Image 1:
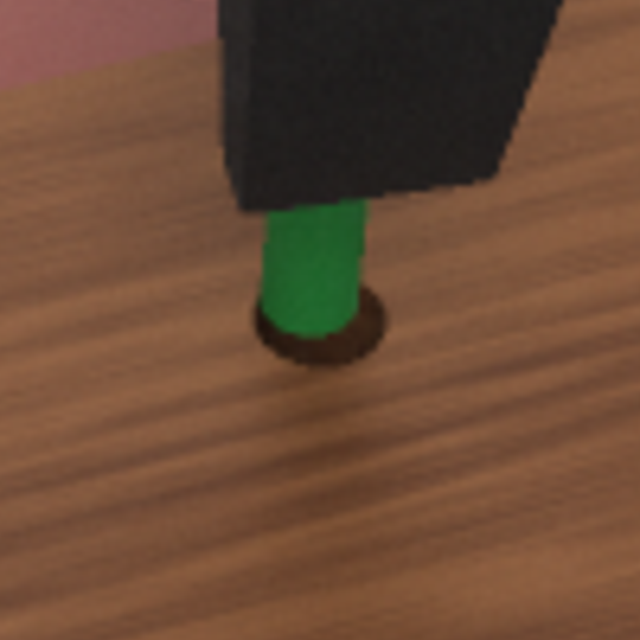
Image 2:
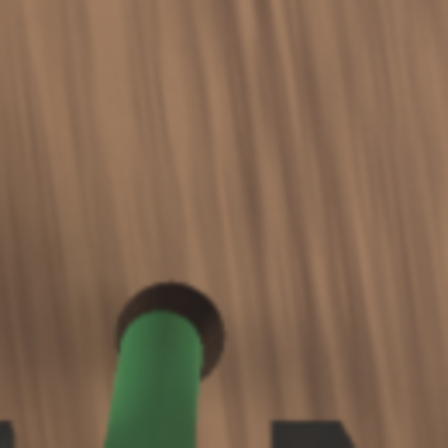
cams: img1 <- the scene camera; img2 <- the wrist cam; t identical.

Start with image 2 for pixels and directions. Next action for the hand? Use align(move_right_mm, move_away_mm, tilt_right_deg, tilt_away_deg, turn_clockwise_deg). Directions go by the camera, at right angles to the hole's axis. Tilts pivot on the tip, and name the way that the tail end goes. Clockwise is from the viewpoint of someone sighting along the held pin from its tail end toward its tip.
align(0.5, -0.6, 0, 0, 0)
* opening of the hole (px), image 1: x=319, y=318
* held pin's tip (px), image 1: x=308, y=300
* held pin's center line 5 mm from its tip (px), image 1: x=314, y=238
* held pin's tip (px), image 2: x=161, y=351
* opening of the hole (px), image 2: x=170, y=336
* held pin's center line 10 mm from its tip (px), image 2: x=151, y=431
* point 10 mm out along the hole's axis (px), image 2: x=162, y=414
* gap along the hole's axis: 1 mm
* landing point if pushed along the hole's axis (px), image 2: x=161, y=344
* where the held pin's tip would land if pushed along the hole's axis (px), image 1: x=307, y=312
